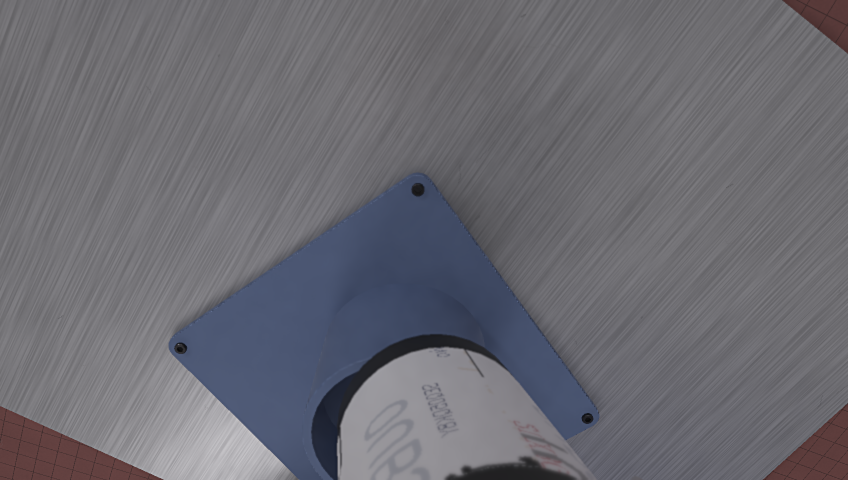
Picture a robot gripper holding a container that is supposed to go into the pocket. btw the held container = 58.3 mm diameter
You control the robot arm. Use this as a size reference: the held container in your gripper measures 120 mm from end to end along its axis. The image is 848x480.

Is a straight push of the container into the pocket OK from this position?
No. Tilt the container's rear end 8.1° left and 15.3° away from the camera, pivoting on its leading end. Shift the container 10 mm left and 16 mm away from the camera. Then slide it straight in.
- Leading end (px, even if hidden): x=430, y=421
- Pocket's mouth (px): x=399, y=437
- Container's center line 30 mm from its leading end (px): x=447, y=467
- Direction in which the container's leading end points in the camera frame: [-0.15, -0.15, 0.98]
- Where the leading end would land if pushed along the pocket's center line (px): x=430, y=400
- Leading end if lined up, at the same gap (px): x=398, y=459
